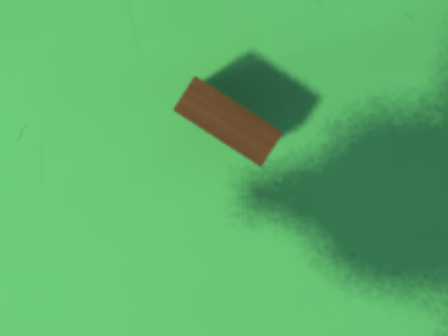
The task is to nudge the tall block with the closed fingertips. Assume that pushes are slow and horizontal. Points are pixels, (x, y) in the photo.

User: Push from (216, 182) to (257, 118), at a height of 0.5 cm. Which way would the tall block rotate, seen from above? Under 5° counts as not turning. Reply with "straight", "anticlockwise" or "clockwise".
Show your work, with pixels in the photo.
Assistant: In the photo, it goes mostly up.
The center of mass is at (226, 119).
The push's line passes right of the center of mass.
Pushing up, right of the center of mass, turns it counterclockwise.
Answer: anticlockwise
